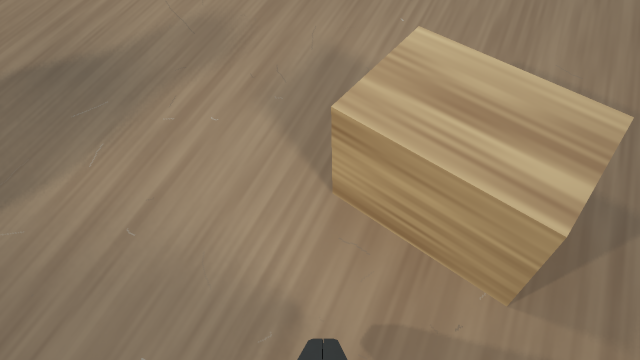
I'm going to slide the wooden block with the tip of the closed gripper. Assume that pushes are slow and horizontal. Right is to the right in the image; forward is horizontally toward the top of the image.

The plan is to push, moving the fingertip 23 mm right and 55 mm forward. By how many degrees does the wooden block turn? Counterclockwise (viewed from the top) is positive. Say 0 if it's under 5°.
-16
